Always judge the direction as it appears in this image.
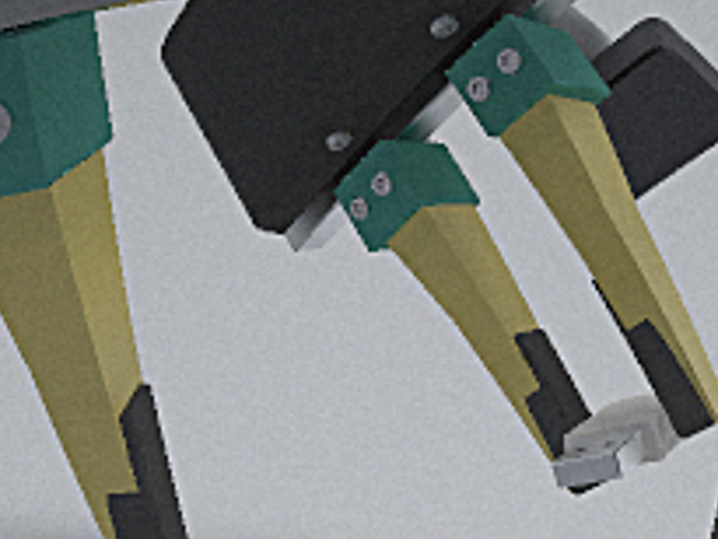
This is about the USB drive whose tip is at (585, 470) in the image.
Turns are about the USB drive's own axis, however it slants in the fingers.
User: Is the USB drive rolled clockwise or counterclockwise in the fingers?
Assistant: Clockwise
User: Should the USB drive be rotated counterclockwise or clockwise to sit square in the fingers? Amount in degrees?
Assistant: Counterclockwise, 17°
